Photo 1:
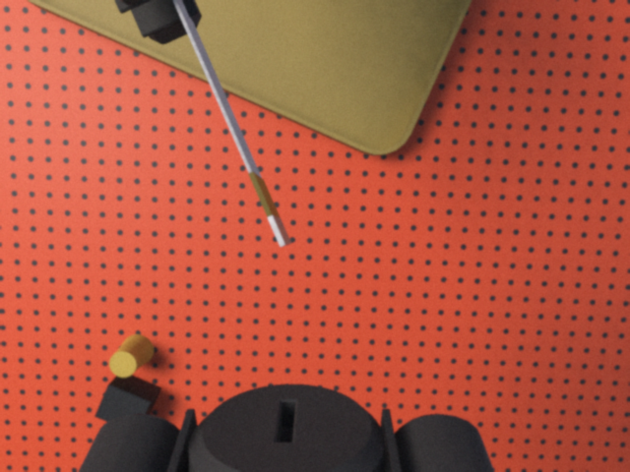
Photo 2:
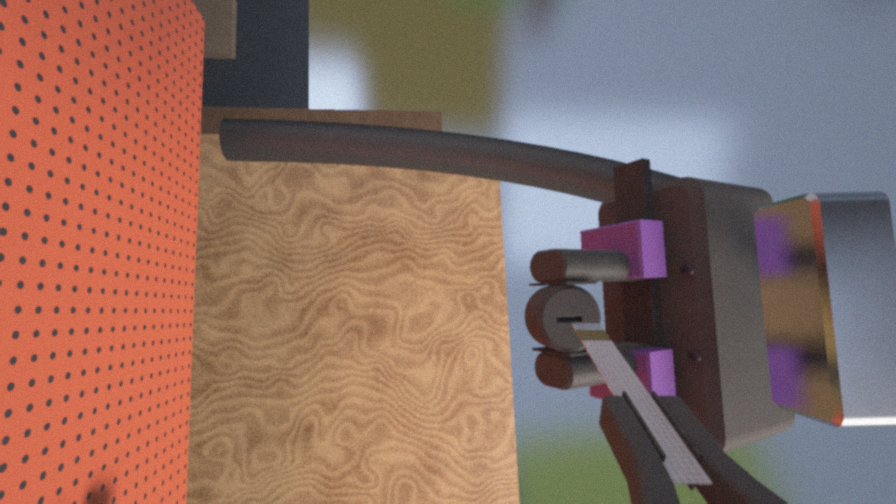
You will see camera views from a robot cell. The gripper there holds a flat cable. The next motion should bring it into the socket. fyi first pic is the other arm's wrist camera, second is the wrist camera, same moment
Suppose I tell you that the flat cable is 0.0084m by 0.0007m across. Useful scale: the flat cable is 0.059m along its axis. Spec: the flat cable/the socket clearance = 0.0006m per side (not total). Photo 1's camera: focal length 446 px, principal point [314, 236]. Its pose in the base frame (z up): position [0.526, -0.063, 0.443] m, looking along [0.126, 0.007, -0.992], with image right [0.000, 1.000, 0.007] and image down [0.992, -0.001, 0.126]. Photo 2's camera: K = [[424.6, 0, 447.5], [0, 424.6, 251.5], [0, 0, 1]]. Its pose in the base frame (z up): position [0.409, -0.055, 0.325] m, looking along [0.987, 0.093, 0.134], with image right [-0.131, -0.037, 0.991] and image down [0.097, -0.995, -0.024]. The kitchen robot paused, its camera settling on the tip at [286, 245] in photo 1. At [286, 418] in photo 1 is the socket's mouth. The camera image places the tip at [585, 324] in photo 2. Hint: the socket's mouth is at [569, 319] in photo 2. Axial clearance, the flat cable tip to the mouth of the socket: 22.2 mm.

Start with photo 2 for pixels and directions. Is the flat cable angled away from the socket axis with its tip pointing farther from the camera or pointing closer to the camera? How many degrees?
Farther, 4 degrees

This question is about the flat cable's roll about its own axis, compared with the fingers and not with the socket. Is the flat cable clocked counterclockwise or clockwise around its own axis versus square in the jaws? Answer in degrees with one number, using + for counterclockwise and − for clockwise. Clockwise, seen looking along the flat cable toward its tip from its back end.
-1

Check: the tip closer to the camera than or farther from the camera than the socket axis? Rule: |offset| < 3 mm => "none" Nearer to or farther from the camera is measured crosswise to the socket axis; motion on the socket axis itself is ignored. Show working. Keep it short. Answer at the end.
Photo 2: tip at [585, 324], socket at [569, 319]
Photo 1: tip at [286, 245], socket at [286, 418]
Let g be the gap along the axis, d the offset away from photo 2's camera, and s the offset downward in photo 2
s ≈ 0.9 mm
In photo 2 it looks 5.0 mm out along the axis: 0.41 g + 0.91 d - 0.01 s = 5.0
In photo 1 it looks 21.5 mm out along the axis: 0.87 g - 0.48 d + 0.12 s = 21.5
Solving: g = 22.1 mm, d = -4.5 mm
Answer: Closer

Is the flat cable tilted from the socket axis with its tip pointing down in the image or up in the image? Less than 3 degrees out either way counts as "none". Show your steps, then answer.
Tip at [585, 324]
50 mm back along its center line: [664, 446]
If it were straight, that would be at [705, 342]
The difference has a component of 111.4 px down in the image
At about 5.28 px/mm, that's 111.4 / 5.28 = 21.1 mm
Its back end leans asin(21.1 / 50) = 25° that way, so its tip points up in the image
Answer: Up
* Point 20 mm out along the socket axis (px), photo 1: [285, 268]
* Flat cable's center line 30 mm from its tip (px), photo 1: [196, 41]
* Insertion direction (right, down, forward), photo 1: [0.00, 0.99, 0.13]
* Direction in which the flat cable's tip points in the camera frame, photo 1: [0.40, 0.91, -0.02]
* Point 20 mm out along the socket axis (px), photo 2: [596, 322]
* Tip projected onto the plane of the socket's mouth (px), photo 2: [557, 320]
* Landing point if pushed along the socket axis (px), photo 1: [287, 401]

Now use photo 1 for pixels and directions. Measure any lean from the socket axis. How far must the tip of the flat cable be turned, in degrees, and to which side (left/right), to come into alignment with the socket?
23 degrees, left

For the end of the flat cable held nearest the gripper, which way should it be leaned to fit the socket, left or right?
right
